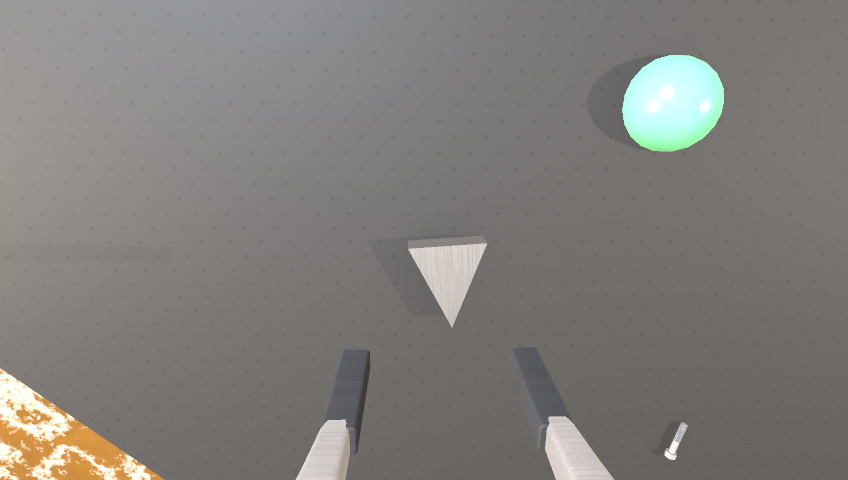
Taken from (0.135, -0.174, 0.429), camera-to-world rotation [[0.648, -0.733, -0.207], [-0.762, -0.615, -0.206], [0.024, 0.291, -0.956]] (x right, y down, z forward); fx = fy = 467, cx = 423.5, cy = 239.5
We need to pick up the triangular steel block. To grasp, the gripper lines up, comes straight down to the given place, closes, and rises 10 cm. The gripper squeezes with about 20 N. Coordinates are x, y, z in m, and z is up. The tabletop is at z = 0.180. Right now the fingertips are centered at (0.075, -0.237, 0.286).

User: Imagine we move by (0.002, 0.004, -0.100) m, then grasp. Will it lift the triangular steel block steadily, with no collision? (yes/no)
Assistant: no

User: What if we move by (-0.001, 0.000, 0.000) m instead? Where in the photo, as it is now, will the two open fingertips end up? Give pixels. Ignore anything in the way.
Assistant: (368, 361) and (506, 360)

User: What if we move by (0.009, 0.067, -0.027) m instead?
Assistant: (248, 199) and (379, 198)

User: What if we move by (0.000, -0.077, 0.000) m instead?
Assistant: (528, 473) and (653, 470)

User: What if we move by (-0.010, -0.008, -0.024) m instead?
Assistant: (375, 356) and (494, 355)
